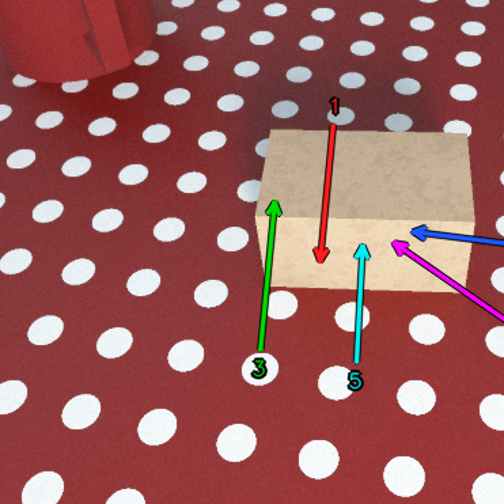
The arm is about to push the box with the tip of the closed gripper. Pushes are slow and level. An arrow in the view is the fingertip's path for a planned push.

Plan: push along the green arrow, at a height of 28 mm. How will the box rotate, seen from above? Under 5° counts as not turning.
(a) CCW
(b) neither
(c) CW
c

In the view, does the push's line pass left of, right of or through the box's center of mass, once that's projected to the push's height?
Left of it

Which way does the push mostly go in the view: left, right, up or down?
up

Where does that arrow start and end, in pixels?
From (260, 349) to (274, 202)
